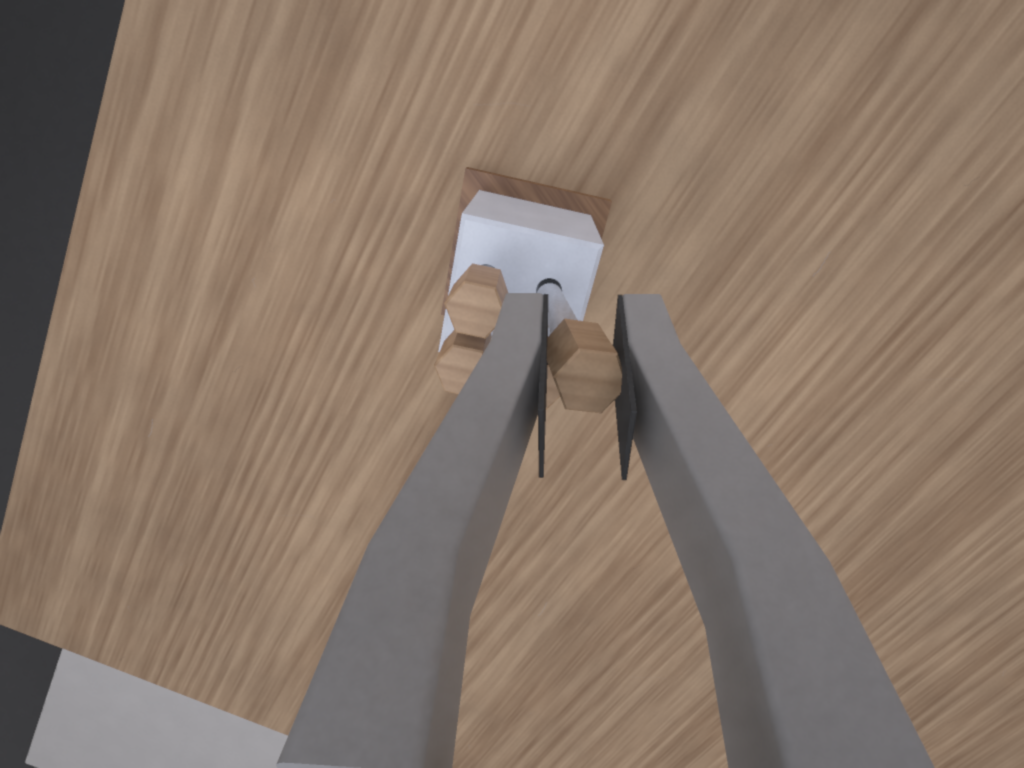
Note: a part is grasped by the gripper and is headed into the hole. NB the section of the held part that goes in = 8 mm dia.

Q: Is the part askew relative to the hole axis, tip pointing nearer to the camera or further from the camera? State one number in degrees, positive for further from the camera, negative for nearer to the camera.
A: -1
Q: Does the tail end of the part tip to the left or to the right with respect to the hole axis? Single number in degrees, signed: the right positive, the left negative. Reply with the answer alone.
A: 7
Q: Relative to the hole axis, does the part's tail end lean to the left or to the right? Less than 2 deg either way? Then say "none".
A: Right
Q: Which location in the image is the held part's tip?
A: (549, 295)
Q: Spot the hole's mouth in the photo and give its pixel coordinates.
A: (549, 290)
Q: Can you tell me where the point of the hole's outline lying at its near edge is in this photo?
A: (548, 278)
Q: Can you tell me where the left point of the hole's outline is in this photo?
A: (536, 291)
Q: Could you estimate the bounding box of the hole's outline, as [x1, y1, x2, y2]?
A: [536, 278, 562, 303]
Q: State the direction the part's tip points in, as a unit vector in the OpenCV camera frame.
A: [-0.09, -0.43, 0.90]
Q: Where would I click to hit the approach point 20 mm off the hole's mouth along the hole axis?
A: (549, 310)
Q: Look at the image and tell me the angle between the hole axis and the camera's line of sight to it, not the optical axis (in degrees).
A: 16 deg
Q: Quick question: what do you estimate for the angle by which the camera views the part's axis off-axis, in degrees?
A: 19 deg
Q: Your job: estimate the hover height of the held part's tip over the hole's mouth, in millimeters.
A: 5.4 mm
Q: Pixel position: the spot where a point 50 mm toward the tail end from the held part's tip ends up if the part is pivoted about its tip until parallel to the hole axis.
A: (551, 357)
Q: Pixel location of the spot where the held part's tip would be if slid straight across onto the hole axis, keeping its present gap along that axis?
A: (549, 295)
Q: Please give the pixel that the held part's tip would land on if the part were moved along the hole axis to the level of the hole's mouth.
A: (549, 290)
